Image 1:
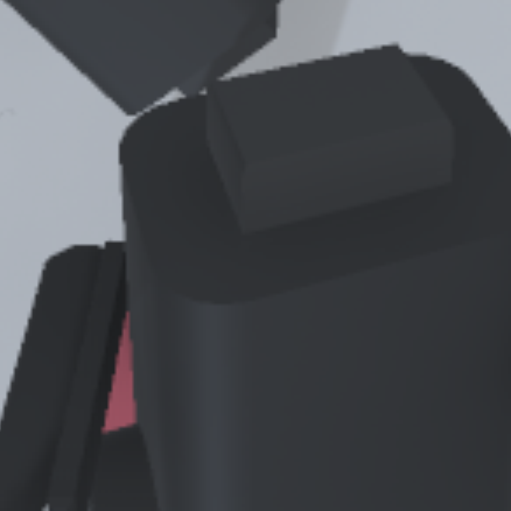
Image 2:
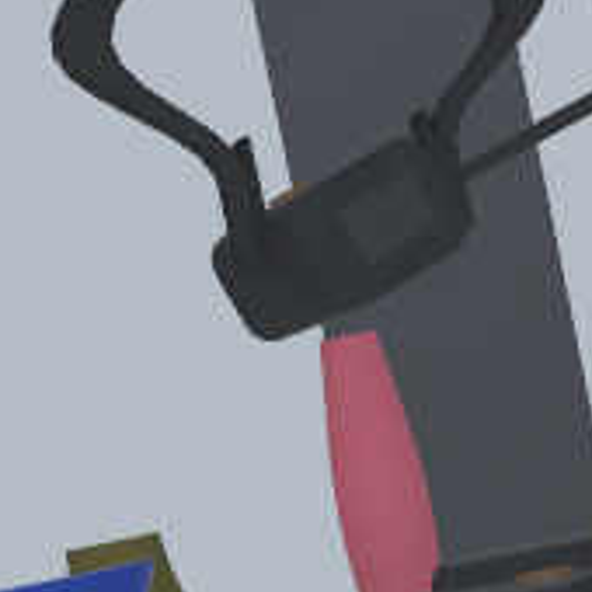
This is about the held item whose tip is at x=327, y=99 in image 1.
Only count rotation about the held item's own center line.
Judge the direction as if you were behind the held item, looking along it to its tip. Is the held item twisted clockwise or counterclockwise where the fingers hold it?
Clockwise
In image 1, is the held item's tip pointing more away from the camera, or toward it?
Toward
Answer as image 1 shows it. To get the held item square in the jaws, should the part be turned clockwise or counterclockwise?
Clockwise
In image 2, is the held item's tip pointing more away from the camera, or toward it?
Toward
